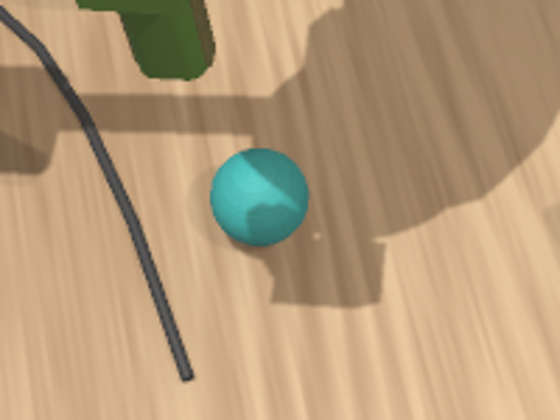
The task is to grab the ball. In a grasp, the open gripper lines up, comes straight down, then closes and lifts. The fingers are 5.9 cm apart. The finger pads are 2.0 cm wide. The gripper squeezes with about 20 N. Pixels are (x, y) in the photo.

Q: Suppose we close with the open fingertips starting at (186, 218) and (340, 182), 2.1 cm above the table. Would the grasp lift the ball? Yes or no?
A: Yes
